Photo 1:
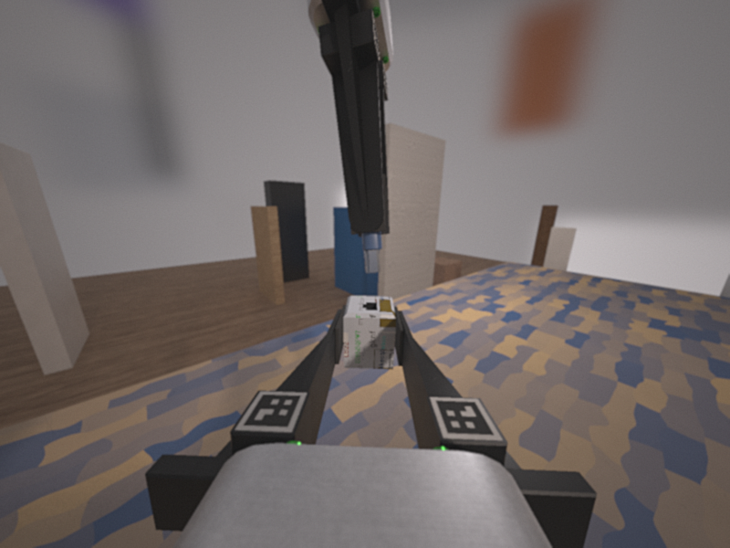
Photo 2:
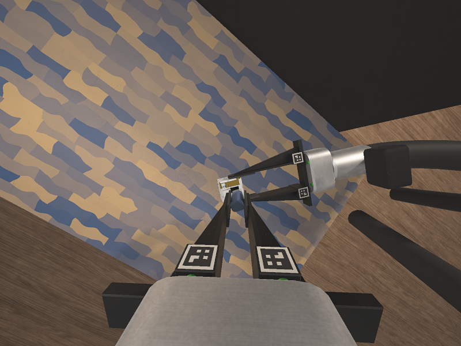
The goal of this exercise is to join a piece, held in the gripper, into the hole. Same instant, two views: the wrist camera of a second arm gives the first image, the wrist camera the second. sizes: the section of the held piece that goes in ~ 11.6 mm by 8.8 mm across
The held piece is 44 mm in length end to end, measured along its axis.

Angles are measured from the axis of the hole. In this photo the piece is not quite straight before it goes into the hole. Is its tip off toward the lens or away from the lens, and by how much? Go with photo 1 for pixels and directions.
Toward the lens, 15°
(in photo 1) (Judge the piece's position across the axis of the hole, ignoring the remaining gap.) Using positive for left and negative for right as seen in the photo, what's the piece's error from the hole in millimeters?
-1.3 mm
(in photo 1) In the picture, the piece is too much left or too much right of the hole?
Too much right
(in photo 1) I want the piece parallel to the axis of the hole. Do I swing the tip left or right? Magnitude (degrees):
Left, 6 degrees
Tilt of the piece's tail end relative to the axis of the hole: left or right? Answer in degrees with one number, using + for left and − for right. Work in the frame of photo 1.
6
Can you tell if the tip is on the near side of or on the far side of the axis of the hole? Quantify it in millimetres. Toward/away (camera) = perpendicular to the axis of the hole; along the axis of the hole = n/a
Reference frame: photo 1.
Far side, 1.4 mm
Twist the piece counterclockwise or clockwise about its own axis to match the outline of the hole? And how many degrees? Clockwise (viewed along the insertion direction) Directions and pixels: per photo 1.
Hard to tell from this view: somewhere between 29 degrees clockwise and 1 degree clockwise. I'd look again from closer, or from another side.
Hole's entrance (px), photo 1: [371, 306]
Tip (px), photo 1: [374, 272]
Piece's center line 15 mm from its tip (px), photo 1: [372, 250]
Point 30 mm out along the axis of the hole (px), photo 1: [372, 265]
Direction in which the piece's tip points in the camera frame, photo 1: [0.08, 1.00, 0.04]
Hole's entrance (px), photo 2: [234, 189]
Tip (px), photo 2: [237, 191]
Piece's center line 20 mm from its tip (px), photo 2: [237, 197]
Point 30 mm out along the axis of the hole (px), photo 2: [239, 193]
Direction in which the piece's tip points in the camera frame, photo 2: [0.05, -0.21, 0.98]
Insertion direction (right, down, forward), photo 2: [-0.18, -0.06, 0.98]
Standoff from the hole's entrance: 24.6 mm
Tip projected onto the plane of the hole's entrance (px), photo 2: [233, 188]
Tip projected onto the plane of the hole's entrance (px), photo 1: [373, 305]
